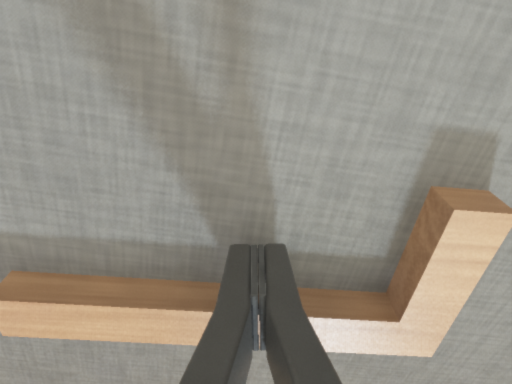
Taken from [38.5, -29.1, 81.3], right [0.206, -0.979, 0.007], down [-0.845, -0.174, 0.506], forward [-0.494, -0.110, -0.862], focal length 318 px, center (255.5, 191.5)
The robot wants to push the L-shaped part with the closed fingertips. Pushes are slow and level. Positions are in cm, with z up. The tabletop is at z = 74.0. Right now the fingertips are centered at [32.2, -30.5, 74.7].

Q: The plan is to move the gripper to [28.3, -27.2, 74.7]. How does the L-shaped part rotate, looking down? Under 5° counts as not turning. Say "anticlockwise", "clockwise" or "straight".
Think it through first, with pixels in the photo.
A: The push goes from [258, 272] to [137, 342].
In the photo, it goes mostly left.
The center of mass is at [272, 303].
The push's line passes above the center of mass.
Pushing left, above the center of mass, turns it counterclockwise.
Answer: anticlockwise
